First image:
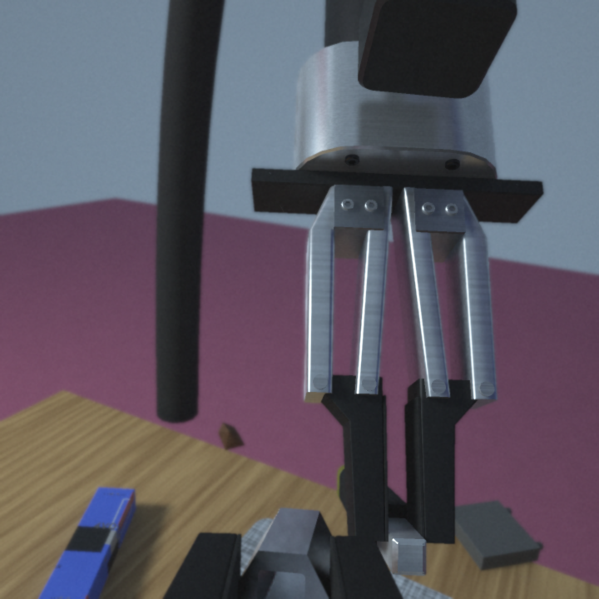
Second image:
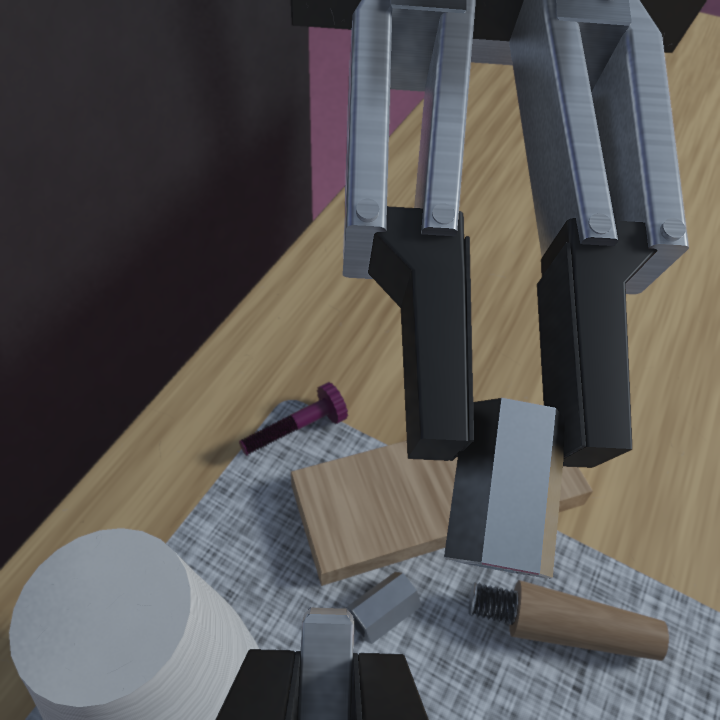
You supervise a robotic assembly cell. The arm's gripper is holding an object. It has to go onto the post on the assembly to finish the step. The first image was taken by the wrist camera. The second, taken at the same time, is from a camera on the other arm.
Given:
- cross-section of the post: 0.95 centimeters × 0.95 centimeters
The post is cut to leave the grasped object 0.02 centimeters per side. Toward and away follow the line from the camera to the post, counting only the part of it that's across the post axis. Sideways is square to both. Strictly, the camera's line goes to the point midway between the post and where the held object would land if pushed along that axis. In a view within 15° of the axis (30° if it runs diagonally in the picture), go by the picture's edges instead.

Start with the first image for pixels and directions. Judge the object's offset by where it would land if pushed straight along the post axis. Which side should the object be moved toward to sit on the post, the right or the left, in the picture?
right
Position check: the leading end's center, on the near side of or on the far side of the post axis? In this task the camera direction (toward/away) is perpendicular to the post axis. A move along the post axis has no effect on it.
Near side
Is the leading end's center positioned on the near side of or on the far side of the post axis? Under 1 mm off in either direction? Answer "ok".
Near side
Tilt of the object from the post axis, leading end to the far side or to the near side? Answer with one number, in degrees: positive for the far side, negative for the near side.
-1
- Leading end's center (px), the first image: [298, 543]
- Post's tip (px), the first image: [410, 558]
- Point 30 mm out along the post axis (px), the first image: [440, 598]
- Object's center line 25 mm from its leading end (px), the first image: [284, 586]
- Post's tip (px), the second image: [328, 611]
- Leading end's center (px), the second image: [498, 568]
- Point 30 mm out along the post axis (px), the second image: [335, 450]
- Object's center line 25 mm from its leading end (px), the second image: [513, 437]
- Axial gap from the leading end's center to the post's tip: 9.3 mm
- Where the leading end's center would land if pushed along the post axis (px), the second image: [498, 622]
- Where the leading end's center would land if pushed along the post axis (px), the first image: [298, 534]
